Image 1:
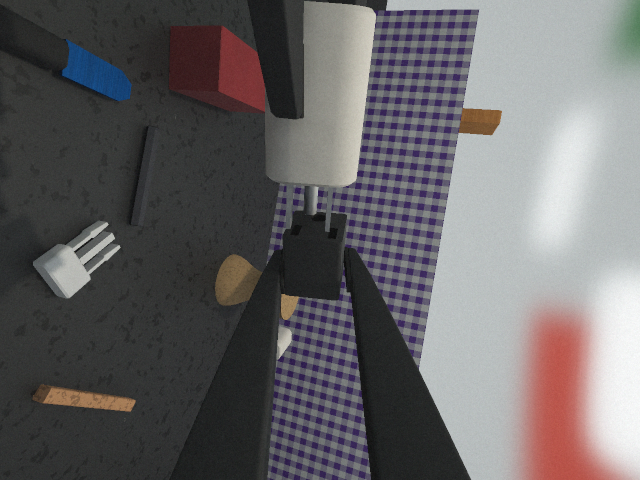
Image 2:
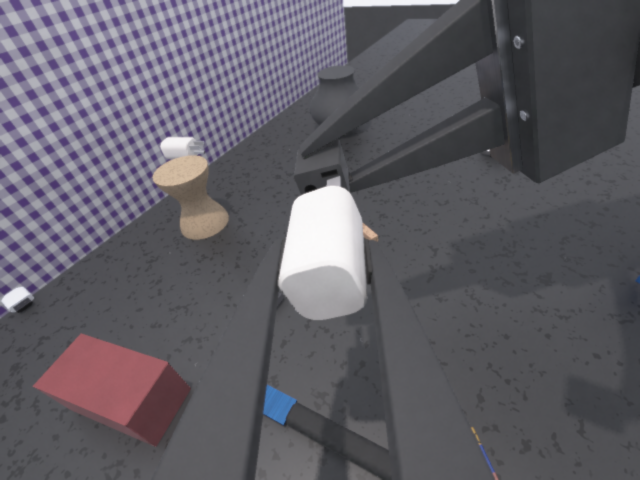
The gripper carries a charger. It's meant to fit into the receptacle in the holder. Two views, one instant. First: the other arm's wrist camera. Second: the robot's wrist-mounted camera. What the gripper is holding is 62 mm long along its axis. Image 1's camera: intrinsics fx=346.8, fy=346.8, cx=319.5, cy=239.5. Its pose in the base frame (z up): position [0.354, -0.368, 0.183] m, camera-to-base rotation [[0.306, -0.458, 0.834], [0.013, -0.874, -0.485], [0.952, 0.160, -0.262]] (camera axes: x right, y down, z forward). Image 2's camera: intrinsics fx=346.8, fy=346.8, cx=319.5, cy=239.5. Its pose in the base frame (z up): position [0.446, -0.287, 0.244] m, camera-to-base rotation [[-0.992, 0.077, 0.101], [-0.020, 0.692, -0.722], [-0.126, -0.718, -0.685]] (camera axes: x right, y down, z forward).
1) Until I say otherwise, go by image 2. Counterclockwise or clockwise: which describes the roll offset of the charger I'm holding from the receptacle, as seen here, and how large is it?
Counterclockwise, 7°.
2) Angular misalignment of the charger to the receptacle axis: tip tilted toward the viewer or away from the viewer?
away
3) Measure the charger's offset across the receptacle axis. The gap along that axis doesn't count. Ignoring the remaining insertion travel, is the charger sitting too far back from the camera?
Yes.
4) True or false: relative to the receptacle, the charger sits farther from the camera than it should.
True
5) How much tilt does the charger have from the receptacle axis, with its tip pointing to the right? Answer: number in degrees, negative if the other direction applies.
2
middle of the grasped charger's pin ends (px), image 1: (308, 220)
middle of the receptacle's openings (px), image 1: (316, 225)
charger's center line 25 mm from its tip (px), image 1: (313, 148)
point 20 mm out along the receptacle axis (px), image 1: (317, 170)
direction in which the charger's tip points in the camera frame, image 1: [-0.07, 0.88, 0.48]
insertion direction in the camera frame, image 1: [-0.02, 0.87, 0.49]
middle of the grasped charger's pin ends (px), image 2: (328, 193)
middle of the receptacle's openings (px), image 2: (322, 187)
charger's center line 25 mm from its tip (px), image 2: (327, 226)
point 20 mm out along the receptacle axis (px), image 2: (321, 213)
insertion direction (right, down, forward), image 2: [0.02, -0.69, 0.73]
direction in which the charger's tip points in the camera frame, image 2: [0.05, -0.66, 0.75]
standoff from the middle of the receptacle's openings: 3 mm
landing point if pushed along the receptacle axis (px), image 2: (329, 189)
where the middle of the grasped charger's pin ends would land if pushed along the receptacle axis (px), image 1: (308, 227)
